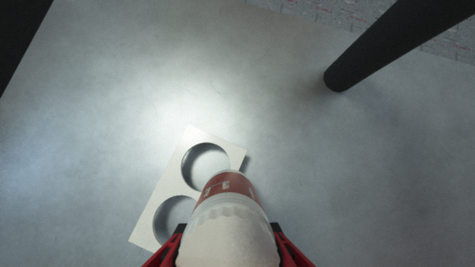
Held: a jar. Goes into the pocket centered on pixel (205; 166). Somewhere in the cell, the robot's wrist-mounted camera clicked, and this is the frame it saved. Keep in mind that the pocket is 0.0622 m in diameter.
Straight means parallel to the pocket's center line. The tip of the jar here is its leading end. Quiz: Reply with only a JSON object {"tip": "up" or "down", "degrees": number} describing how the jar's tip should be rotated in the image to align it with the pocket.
{"tip": "down", "degrees": 11}
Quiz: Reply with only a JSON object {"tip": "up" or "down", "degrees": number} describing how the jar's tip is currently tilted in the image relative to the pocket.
{"tip": "up", "degrees": 11}
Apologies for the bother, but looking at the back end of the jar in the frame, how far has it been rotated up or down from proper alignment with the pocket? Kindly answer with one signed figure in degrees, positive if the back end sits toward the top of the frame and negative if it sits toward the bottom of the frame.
-11°
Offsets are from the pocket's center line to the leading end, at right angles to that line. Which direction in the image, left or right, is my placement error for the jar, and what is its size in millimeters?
Right, 29.0 mm
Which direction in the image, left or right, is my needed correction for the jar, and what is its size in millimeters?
Left, 29.0 mm
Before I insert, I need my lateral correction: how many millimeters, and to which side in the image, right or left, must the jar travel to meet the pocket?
29.0 mm, left
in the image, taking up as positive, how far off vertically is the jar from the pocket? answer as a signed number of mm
-30.2 mm
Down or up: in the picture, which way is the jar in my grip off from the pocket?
down
